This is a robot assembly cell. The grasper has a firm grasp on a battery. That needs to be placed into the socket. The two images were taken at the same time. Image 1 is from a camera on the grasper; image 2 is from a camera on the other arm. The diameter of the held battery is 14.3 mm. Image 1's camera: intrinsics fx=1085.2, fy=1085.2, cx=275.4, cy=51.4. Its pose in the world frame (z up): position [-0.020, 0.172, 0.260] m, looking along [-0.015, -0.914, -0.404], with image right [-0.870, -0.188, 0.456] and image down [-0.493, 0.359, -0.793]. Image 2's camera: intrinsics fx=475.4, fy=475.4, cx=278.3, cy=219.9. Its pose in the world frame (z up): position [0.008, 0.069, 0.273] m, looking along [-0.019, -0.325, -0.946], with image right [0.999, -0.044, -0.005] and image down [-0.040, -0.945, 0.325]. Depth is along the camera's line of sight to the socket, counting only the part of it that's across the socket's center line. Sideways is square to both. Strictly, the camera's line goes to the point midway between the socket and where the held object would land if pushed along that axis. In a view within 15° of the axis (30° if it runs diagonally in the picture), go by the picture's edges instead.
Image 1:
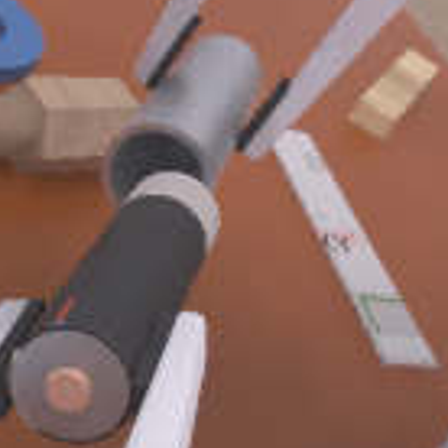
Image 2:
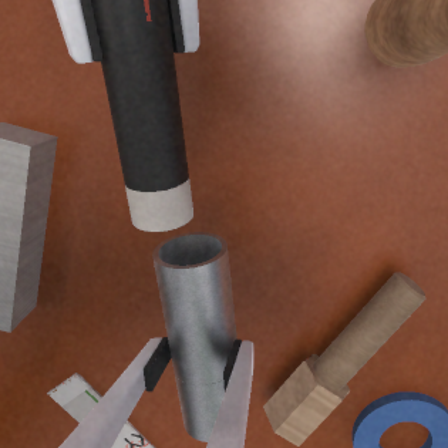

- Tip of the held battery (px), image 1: [173, 215]
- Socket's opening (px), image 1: [156, 176]
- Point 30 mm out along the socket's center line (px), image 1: [103, 260]
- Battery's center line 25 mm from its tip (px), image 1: [130, 286]
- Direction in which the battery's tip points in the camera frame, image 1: [0.13, -0.22, 0.97]
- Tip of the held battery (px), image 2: [163, 218]
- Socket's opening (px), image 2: [190, 249]
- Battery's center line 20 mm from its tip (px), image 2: [150, 136]
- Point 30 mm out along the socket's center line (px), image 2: [172, 128]
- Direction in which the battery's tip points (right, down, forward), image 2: [0.03, 0.88, 0.47]
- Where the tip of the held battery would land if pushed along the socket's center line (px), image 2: [168, 249]
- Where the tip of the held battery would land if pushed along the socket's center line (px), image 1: [185, 194]
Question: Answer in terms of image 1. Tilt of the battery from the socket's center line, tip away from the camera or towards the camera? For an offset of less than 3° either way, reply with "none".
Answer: none
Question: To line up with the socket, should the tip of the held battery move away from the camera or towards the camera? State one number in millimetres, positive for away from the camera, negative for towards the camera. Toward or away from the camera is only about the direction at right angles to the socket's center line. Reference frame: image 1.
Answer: 0
